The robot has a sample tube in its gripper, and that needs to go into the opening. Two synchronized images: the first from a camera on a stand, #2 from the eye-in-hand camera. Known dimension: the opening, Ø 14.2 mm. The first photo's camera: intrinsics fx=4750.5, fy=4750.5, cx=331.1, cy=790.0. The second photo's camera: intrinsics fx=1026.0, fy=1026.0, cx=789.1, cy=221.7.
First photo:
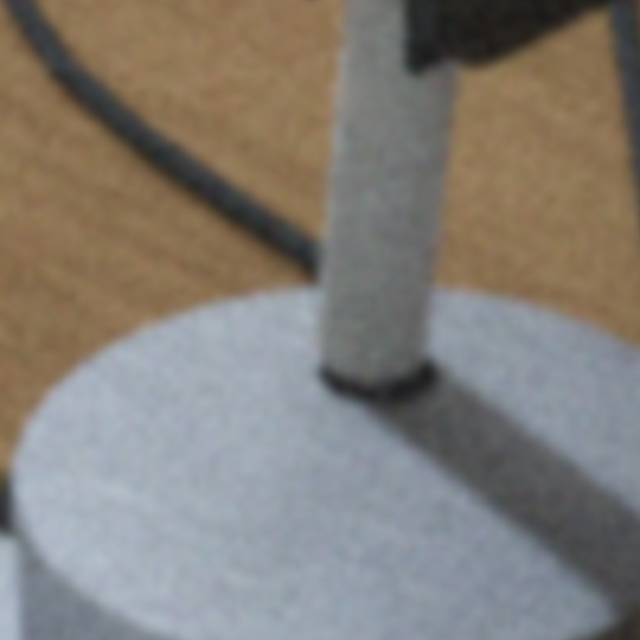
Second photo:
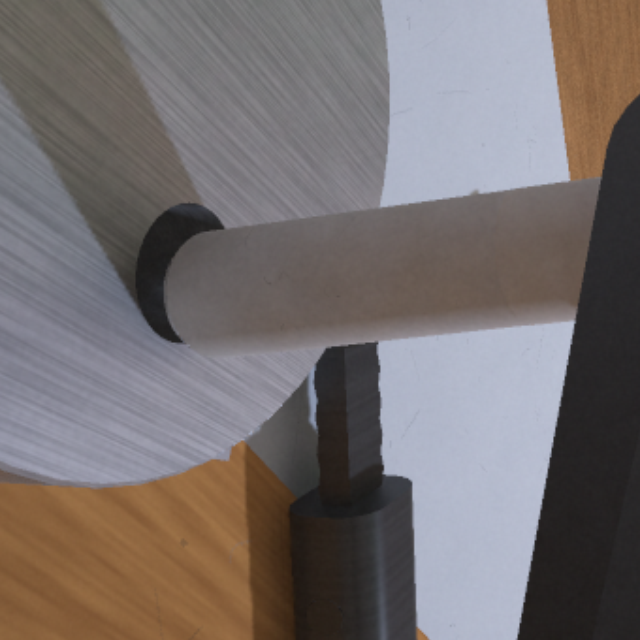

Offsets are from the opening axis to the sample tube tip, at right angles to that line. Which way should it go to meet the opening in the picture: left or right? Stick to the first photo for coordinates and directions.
Right
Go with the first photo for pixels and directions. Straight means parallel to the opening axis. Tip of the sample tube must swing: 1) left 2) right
2
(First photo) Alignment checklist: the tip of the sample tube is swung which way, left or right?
left
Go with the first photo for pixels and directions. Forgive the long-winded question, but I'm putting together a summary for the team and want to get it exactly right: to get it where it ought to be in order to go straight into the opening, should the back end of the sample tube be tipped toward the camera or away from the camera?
Away
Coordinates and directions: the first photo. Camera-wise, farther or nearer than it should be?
Farther
